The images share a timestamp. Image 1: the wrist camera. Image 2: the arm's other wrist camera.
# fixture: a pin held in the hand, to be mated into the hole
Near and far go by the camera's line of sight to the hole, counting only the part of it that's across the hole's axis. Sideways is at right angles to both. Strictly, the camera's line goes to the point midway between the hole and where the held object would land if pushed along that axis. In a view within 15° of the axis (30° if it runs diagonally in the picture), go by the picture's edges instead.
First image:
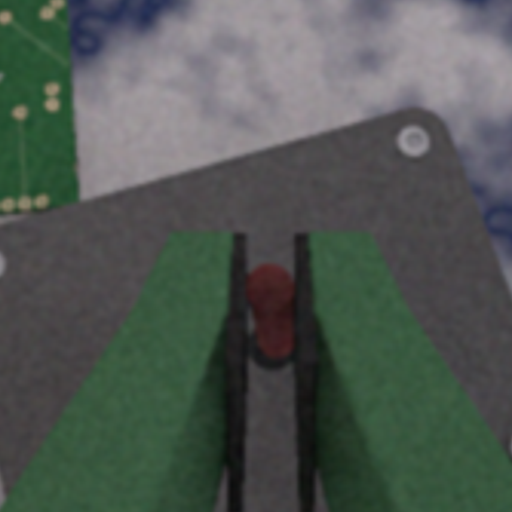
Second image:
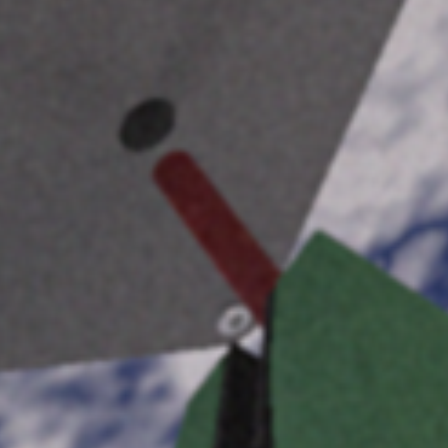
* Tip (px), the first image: (276, 339)
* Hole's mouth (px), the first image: (272, 345)
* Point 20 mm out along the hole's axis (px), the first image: (272, 301)
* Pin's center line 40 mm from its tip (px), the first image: (269, 288)
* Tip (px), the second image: (173, 169)
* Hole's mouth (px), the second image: (149, 125)
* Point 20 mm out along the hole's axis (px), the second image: (249, 243)
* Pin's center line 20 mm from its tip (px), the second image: (259, 284)
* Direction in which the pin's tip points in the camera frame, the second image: [-0.46, -0.60, 0.65]
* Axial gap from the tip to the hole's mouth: 7.5 mm
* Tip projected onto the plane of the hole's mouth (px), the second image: (137, 127)
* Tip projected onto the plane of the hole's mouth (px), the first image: (276, 354)
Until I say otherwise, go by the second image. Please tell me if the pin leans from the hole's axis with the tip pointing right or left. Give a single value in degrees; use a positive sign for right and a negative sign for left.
2
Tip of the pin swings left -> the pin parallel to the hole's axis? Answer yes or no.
Yes
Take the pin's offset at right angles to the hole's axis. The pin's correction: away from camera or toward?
Away from the camera.
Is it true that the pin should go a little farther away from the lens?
Yes
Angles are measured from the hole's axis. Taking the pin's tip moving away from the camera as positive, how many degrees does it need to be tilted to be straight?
-8°
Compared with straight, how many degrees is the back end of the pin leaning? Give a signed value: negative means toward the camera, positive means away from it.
-8°
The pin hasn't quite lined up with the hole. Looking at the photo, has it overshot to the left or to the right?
It has overshot to the left.
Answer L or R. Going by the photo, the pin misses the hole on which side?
L
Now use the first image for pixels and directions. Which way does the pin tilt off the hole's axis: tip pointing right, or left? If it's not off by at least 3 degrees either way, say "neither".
neither
